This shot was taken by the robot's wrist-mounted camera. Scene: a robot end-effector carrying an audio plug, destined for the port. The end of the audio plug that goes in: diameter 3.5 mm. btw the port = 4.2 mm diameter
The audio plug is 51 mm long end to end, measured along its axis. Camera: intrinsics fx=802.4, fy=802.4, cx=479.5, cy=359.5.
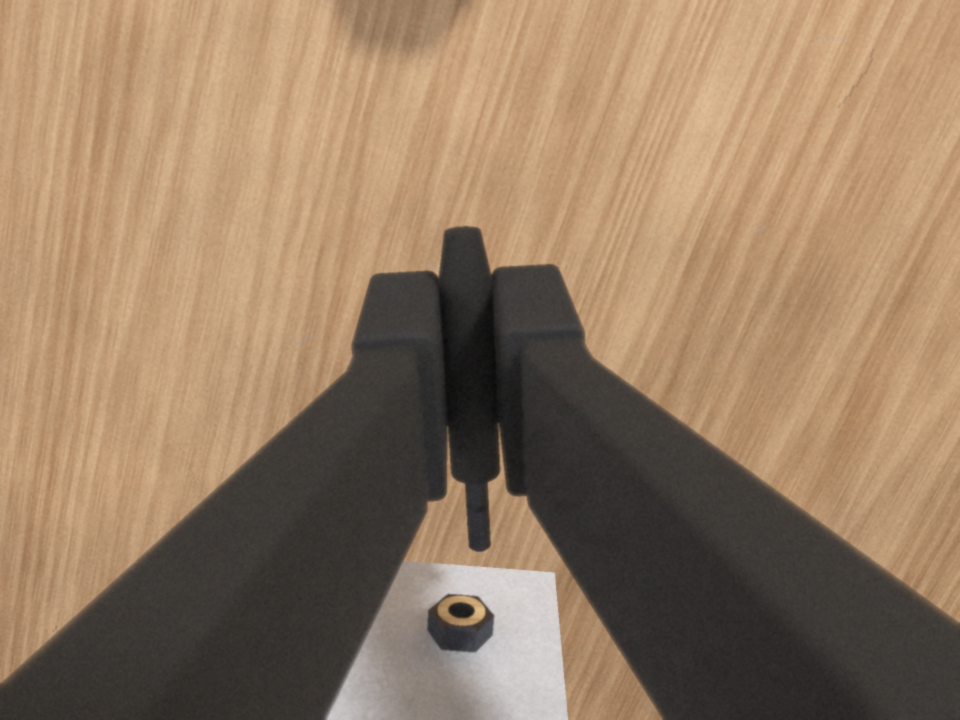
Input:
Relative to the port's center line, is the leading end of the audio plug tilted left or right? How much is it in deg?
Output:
Right, 6°

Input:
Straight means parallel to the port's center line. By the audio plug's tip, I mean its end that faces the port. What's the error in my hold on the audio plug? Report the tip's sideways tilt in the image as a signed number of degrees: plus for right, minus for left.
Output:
6°

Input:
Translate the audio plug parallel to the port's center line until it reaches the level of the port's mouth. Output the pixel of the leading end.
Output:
(476, 593)

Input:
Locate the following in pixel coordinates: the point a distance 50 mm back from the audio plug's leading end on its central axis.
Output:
(462, 236)

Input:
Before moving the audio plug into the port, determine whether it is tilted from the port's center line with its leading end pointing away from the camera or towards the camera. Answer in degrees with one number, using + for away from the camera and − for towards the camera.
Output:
+6

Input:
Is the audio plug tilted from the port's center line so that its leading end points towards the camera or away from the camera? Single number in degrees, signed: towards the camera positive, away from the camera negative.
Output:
-6

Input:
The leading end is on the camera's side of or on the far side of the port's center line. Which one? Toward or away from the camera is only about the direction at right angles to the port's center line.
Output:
Far side

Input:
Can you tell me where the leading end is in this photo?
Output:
(479, 547)

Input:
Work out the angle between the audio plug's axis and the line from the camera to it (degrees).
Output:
53°

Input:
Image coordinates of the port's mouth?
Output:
(461, 610)

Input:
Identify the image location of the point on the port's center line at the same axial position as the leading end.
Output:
(464, 562)

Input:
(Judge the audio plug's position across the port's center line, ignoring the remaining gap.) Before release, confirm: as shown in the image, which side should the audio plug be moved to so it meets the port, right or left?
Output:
Left

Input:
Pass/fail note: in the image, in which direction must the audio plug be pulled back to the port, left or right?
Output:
Left

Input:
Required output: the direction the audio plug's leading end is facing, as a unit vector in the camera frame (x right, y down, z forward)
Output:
[0.04, 0.91, 0.41]

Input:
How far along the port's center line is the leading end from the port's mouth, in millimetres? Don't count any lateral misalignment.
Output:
8.5 mm
